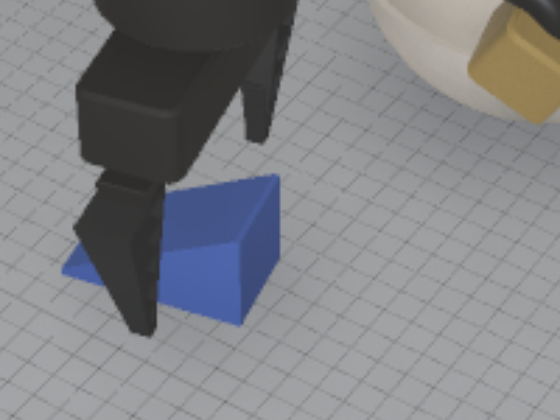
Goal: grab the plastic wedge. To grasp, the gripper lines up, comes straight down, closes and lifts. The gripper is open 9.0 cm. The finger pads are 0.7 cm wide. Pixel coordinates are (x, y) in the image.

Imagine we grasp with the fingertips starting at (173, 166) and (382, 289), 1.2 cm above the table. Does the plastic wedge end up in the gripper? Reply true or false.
false
